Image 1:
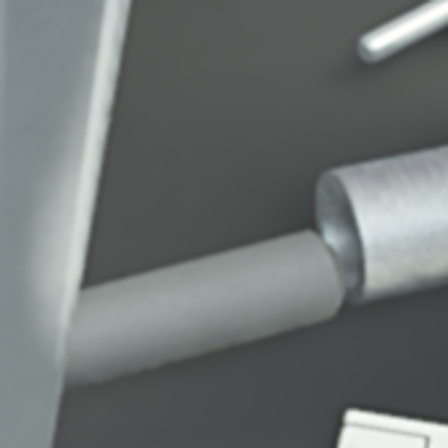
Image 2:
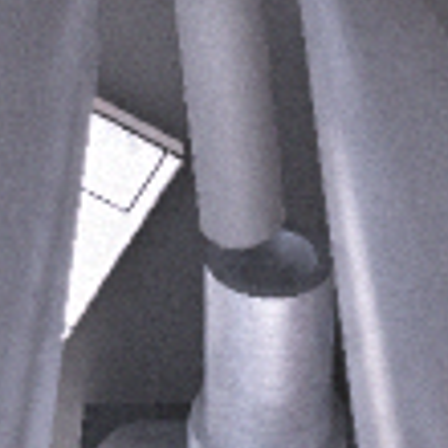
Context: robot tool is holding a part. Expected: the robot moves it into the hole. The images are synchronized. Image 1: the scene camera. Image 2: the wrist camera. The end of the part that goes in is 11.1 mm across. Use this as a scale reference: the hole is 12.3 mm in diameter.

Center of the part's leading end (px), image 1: (331, 271)
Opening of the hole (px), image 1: (340, 238)
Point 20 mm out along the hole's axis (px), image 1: (188, 270)
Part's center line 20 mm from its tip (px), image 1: (184, 310)
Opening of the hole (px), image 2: (269, 257)
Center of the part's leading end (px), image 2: (243, 230)
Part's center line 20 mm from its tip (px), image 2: (228, 93)
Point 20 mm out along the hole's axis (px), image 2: (271, 115)
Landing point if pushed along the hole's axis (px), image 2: (243, 247)
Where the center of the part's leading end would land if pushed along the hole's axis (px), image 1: (349, 267)
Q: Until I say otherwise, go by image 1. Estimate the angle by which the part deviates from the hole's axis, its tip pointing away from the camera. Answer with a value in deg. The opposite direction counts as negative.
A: 5
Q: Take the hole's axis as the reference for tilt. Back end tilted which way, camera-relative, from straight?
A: Toward the camera.
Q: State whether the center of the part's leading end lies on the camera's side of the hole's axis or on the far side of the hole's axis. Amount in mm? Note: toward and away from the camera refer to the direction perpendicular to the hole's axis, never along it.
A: Camera's side, 1.0 mm
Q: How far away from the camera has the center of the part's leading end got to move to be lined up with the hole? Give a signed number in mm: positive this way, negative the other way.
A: 1.0
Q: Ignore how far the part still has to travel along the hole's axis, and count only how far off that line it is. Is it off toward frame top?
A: No
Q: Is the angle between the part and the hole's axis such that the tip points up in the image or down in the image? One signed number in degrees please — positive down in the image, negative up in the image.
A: -3
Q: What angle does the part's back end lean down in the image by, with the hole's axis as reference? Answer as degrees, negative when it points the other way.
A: 3
